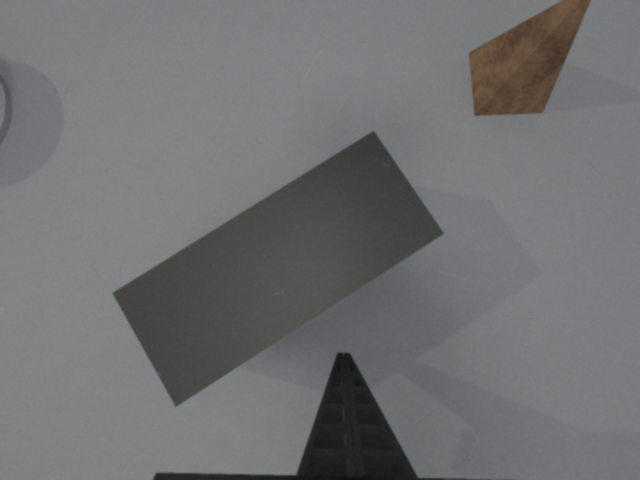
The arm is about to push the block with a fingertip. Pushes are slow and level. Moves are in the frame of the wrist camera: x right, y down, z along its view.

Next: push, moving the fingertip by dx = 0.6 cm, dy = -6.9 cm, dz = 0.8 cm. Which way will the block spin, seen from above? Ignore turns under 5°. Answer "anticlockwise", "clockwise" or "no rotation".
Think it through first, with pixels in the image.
The push goes from (343, 358) to (353, 225).
In the image, it goes mostly up.
The center of mass is at (287, 266).
The push's line passes right of the center of mass.
Pushing up, right of the center of mass, turns it counterclockwise.
Answer: anticlockwise

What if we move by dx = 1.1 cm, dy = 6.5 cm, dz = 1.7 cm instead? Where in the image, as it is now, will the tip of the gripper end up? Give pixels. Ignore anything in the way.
(361, 463)
